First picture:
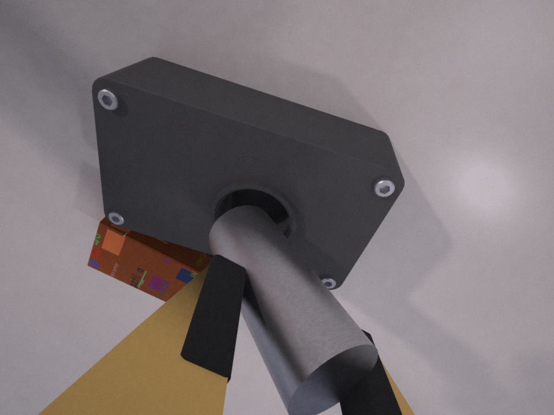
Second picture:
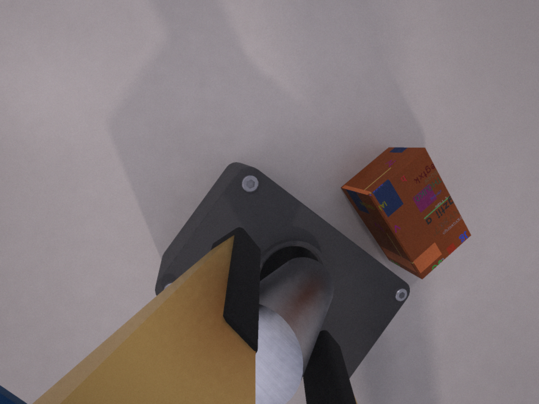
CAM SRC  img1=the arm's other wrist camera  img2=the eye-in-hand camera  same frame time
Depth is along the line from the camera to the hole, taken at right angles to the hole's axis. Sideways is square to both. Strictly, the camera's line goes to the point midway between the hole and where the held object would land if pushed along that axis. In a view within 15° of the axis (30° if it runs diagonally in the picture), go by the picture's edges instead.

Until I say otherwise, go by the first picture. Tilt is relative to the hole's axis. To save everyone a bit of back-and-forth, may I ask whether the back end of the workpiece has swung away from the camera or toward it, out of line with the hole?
Toward
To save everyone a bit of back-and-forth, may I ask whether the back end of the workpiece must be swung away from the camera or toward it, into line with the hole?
Away
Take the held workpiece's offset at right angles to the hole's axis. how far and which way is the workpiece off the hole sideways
2 mm left
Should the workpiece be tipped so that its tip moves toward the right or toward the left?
Its tip should move toward the right.
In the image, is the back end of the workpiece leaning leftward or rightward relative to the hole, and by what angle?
Rightward, 32°
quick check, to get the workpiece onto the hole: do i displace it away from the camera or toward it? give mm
toward the camera, 1 mm
